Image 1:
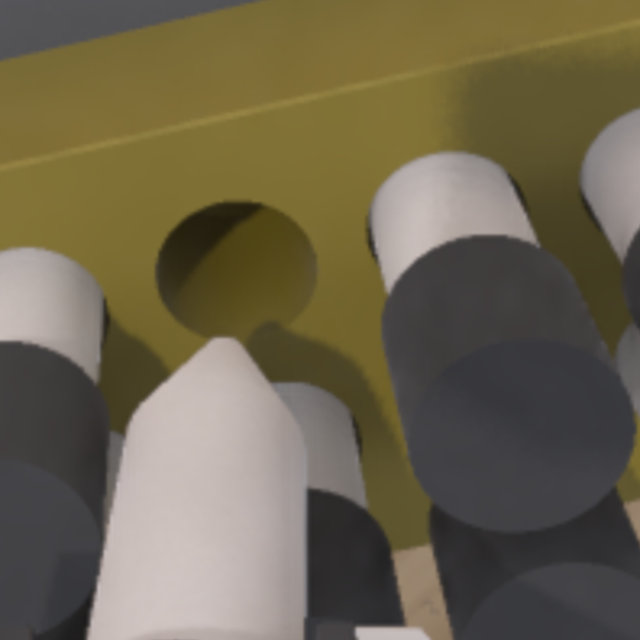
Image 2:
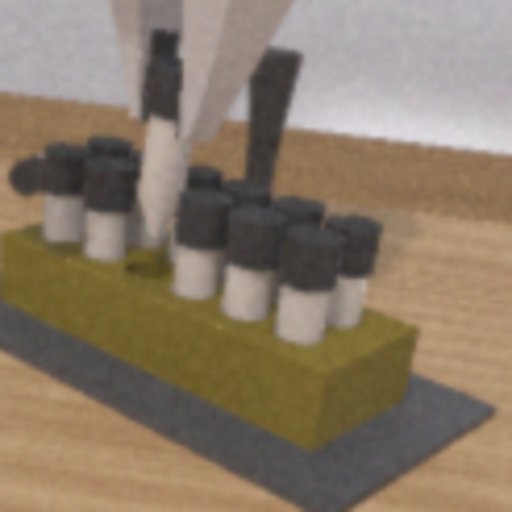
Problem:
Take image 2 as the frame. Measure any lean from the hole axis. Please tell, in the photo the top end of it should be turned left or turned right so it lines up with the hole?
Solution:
left
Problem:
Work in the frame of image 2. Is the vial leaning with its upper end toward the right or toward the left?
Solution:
Its upper end is leaning toward the right.
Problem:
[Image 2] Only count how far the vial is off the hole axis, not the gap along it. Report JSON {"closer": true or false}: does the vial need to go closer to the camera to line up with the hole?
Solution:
{"closer": false}
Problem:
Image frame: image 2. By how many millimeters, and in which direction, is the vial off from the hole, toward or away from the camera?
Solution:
1.2 mm toward the camera
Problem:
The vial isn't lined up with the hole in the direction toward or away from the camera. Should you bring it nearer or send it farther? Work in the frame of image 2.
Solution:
Farther
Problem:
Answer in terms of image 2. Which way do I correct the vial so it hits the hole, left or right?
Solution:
left
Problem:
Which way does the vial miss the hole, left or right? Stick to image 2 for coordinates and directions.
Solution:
right
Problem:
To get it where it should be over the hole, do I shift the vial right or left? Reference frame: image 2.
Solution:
left
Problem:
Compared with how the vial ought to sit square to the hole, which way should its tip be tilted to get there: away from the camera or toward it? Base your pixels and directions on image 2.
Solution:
Toward it
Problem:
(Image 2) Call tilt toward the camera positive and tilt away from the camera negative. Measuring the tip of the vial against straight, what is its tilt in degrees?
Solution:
-4°
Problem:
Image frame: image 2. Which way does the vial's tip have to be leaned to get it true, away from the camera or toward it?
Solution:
Toward
